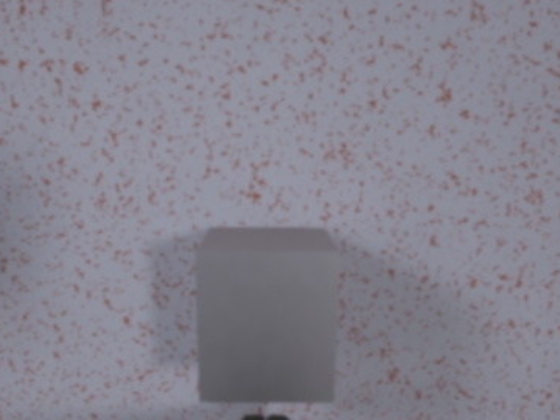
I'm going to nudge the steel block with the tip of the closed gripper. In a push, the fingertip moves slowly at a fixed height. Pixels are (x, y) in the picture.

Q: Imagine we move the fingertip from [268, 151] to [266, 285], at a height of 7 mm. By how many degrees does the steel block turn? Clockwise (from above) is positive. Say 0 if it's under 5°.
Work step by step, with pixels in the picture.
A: In the picture, it goes mostly down.
The center of mass is at [266, 307]. Projected to the push's height, it's at [266, 299].
The push's line passes through the center of mass.
Pushing down, through the center of mass, slides it with almost no turn.
Answer: 0
